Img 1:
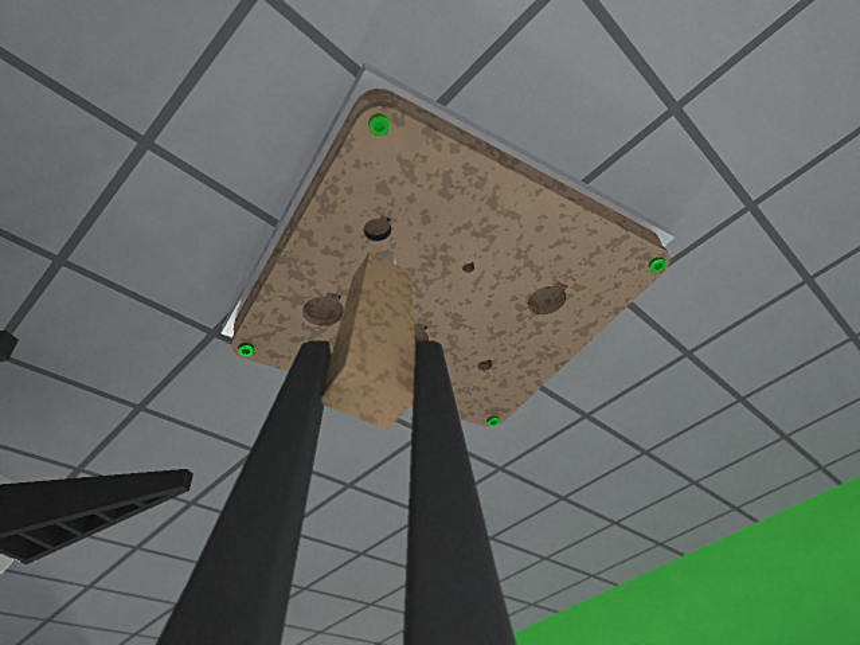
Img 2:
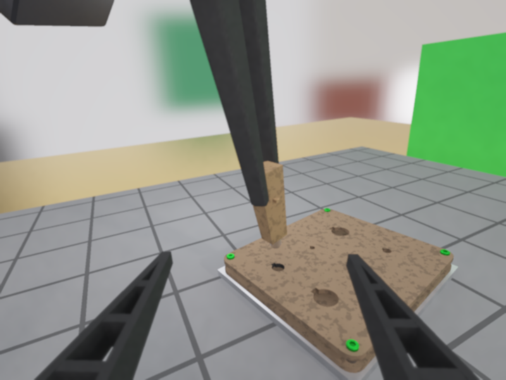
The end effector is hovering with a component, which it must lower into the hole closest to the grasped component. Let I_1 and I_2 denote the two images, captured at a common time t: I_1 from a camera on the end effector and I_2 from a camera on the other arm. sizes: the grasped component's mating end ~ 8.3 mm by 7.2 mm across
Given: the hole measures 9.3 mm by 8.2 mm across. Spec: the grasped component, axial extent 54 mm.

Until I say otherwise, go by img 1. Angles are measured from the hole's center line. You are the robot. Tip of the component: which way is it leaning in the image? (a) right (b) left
a
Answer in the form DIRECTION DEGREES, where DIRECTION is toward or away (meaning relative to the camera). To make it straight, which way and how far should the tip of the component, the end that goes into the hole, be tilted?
toward 5
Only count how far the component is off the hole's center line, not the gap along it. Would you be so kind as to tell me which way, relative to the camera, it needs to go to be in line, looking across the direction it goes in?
Away from the camera
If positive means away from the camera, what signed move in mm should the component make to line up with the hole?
+1 mm
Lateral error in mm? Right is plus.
1 mm
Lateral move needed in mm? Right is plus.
-1 mm
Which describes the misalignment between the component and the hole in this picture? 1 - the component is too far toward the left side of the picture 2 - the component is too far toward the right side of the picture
2
